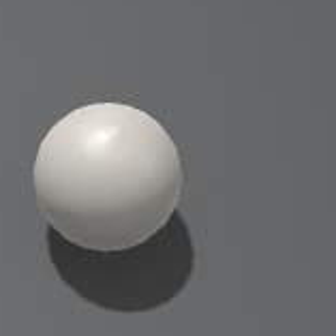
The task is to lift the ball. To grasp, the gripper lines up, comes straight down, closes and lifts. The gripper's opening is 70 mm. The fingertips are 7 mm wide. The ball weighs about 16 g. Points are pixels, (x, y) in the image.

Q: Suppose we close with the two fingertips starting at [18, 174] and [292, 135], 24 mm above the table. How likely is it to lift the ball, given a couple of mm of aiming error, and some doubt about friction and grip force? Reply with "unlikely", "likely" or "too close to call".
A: too close to call
